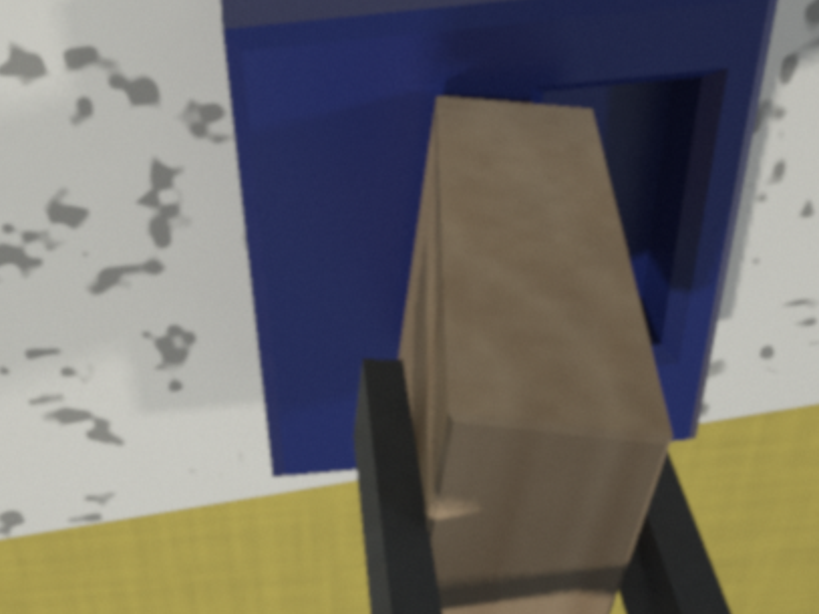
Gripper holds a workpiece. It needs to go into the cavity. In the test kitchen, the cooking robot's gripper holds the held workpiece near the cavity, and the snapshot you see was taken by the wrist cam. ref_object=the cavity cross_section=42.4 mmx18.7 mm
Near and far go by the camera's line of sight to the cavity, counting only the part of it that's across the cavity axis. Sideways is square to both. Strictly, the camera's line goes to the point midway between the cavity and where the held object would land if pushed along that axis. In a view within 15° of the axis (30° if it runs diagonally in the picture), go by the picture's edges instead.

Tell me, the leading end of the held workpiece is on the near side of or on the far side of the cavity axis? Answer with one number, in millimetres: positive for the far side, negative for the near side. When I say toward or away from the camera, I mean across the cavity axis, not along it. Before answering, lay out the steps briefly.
Leading end at (486, 243), cavity at (611, 237)
Gap along the axis ≈ 3.1 mm
Pushed straight in, it lands at (481, 228)
Its miss has a component of 56.4 px to the near side
Scale that way ≈ 6.14 px/mm
Offset = 56.4 / 6.14 = 9.2 mm
So: -9.2

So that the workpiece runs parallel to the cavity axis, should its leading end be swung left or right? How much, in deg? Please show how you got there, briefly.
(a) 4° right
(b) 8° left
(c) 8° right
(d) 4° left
Leading end at (486, 243)
50 mm back along its center line: (516, 585)
If it were straight, that would be at (606, 583)
The difference has a component of 82.7 px left
At about 11.39 px/mm, that's 82.7 / 11.39 = 7.3 mm
Its rear end leans asin(7.3 / 50) = 8° that way, so its leading end points right
So: b

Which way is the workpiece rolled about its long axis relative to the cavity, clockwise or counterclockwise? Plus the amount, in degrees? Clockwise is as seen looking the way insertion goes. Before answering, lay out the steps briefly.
Across its leading end, its midline runs from (419, 237) to (553, 249)
Matched to the cavity, that would run from (419, 243) to (554, 243)
So it's rolled about 7° clockwise
So: 7° clockwise
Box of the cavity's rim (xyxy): [529, 84, 708, 367]
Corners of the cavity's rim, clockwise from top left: (547, 100), (708, 84), (666, 354), (529, 367)
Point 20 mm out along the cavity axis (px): (665, 343)
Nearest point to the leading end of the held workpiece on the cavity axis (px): (619, 252)
